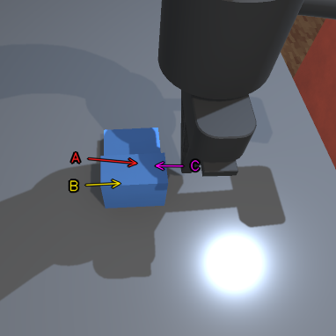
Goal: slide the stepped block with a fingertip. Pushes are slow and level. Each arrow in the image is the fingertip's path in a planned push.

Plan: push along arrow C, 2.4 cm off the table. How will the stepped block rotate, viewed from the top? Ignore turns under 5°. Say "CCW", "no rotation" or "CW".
no rotation
